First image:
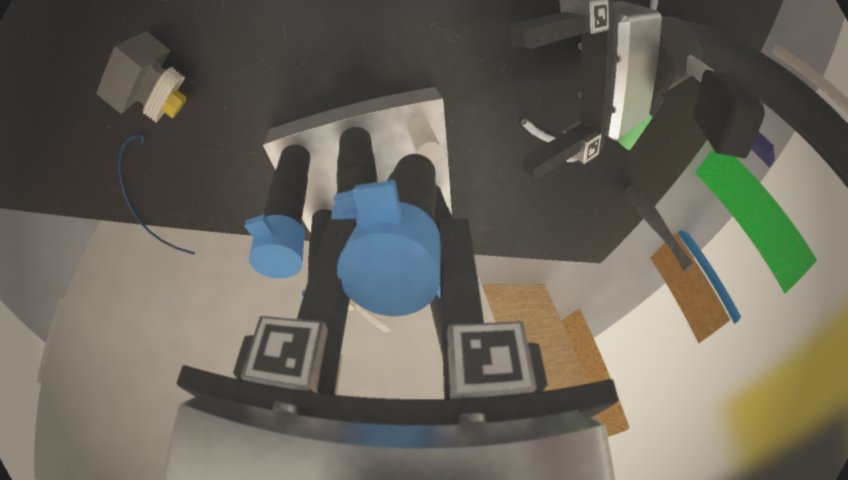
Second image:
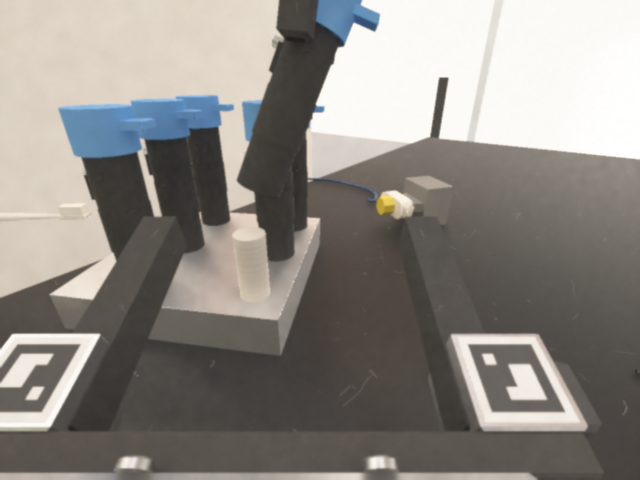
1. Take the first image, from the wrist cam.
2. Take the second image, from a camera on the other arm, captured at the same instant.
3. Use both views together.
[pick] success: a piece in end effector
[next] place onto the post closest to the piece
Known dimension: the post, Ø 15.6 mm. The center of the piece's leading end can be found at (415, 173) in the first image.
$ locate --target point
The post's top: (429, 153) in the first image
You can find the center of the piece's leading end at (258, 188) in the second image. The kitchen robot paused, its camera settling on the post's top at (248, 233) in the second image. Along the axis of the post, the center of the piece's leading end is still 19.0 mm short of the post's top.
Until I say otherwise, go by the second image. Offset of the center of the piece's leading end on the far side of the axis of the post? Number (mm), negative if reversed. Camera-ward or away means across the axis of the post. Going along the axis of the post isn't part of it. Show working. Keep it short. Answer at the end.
The second image: leading end at (258, 188), post at (248, 233)
The first image: leading end at (415, 173), post at (429, 153)
Let g be the gap along the axis, d the offset away from the second image's camera, and s the offset to the right in the second image
s ≈ 6.6 mm
In the second image it looks 21.5 mm out along the axis: 0.91 g + 0.42 d - 0.01 s = 21.5
In the first image it looks -11.2 mm across the axis (right is positive): -0.99 d - 0.16 s = -11.2
Solving: g = 19.0 mm, d = 10.2 mm
Final answer: +10.2

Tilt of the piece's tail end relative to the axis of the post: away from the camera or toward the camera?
Away

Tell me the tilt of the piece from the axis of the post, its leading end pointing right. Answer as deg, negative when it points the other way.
-24

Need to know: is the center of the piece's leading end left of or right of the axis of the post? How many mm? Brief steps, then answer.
Leading end at (258, 188), post at (248, 233)
Gap along the axis ≈ 19.0 mm
Pushed straight on, it lands at (261, 224)
Its miss has a component of 13.4 px right
Scale that way ≈ 2.04 px/mm
Offset = 13.4 / 2.04 = 6.6 mm
Final answer: Right, 6.6 mm
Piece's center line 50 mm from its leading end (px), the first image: (404, 212)
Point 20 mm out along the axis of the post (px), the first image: (437, 173)
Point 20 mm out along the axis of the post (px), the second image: (244, 194)
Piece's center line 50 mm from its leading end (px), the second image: (296, 84)
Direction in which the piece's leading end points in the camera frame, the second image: [-0.39, 0.87, 0.29]
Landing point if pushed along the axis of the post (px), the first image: (409, 154)
